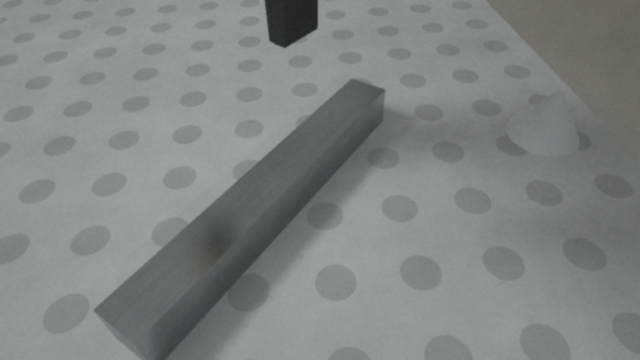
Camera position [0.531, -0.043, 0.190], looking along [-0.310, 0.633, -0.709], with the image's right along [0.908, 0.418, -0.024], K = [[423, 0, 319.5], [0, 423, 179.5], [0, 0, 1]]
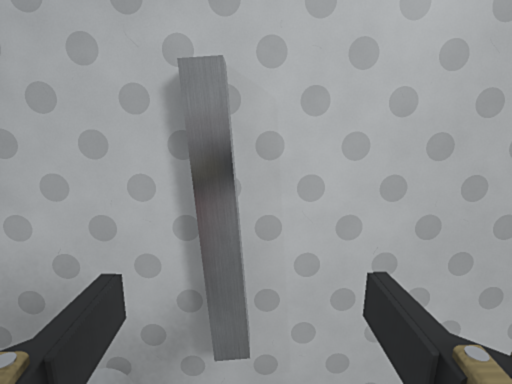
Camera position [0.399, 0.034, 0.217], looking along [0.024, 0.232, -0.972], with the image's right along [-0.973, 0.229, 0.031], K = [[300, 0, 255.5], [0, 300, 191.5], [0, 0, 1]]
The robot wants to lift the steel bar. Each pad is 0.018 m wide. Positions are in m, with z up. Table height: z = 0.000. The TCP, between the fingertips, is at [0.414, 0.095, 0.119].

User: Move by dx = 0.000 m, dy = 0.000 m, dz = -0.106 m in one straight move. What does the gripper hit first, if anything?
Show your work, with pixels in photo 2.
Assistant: Path of the gripper's tip: [246, 295] to [246, 210]
Height above the table: 0.119 m to 0.013 m
Nothing is in the way.
Answer: Nothing
